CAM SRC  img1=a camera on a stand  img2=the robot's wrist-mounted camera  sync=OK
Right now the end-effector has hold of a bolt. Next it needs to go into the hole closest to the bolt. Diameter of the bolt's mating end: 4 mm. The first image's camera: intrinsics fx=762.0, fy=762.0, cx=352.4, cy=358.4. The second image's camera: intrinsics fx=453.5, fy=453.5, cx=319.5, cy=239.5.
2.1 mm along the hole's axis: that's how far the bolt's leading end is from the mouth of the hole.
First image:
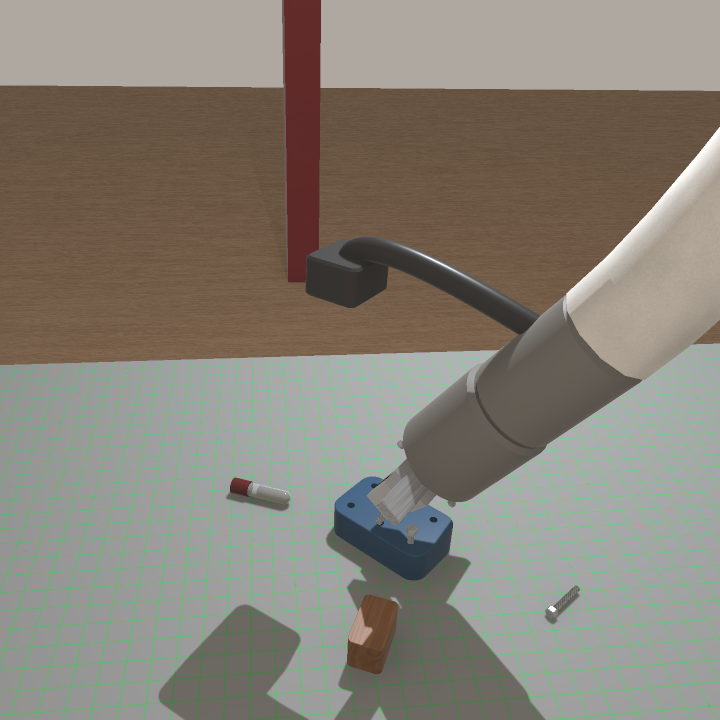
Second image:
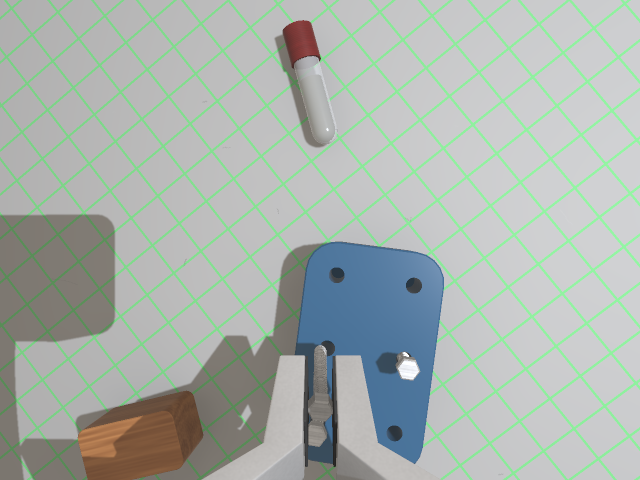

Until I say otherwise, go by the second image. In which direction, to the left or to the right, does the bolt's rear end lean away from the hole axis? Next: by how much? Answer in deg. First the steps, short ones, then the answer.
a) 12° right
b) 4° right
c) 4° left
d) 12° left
Tip at (320, 350)
30 mm back along its center line: (320, 412)
If it were straight, that would be at (311, 378)
The difference has a component of 8.1 px to the right
At about 3.83 px/mm, that's 8.1 / 3.83 = 2.1 mm
Its rear end leans asin(2.1 / 30) = 4° that way, so its tip points to the left
So: b
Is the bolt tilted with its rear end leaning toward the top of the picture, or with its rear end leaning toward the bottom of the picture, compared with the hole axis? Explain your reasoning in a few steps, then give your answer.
Tip at (320, 350)
30 mm back along its center line: (320, 412)
If it were straight, that would be at (311, 378)
The difference has a component of 35.2 px toward the bottom of the picture
At about 3.83 px/mm, that's 35.2 / 3.83 = 9.2 mm
Its rear end leans asin(9.2 / 30) = 18° that way, so its tip points toward the top of the picture
So: down
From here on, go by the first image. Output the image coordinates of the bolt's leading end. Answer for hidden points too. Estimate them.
(378, 522)
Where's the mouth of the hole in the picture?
(380, 522)
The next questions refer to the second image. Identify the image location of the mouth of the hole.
(327, 348)
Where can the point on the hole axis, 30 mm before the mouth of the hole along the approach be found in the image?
(320, 375)
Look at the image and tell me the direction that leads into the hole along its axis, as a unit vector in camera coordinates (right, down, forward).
[0.07, 0.00, 1.00]
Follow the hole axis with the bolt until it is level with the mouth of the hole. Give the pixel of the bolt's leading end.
(320, 348)
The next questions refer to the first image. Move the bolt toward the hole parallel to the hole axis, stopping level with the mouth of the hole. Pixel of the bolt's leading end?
(378, 524)
